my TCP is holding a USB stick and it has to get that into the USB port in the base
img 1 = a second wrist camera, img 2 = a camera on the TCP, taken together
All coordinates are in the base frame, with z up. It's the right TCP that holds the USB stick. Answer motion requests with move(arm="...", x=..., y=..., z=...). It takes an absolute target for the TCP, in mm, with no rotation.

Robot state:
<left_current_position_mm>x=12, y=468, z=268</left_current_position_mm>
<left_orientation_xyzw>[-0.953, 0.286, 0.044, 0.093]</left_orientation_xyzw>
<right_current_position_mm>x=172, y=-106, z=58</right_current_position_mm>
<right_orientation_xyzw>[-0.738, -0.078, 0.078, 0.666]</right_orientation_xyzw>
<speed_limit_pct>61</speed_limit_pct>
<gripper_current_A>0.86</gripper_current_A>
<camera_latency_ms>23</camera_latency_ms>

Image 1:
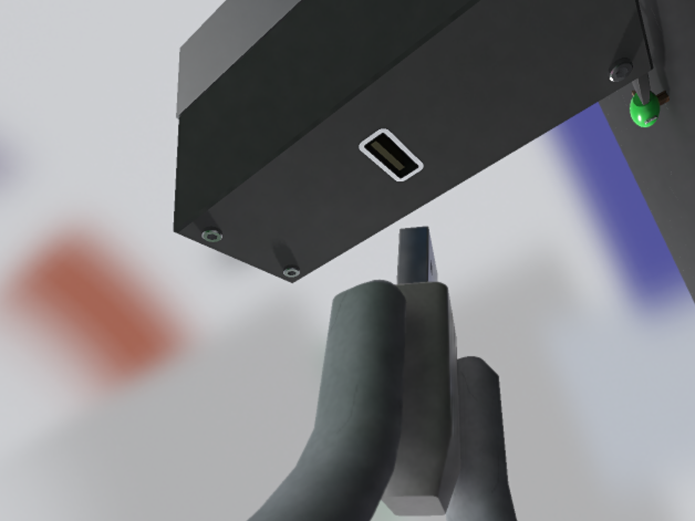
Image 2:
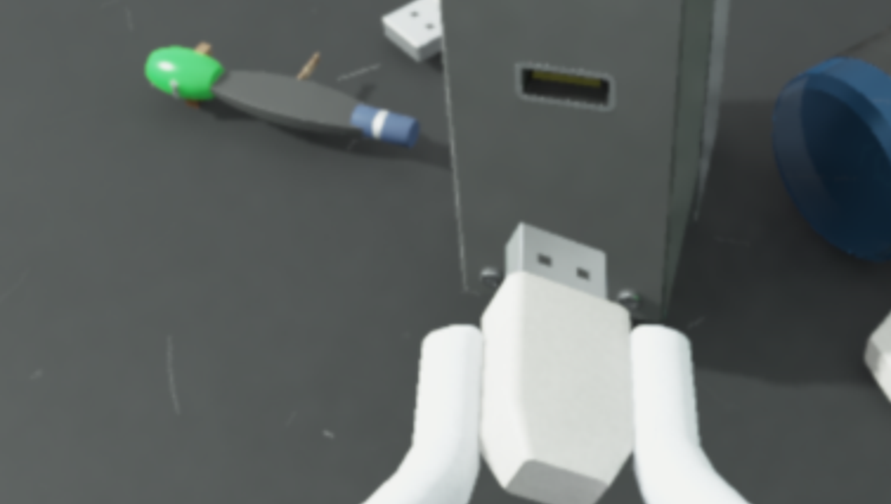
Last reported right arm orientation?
[-0.738, -0.078, 0.078, 0.666]

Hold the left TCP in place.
move(arm="left", x=12, y=468, z=268)
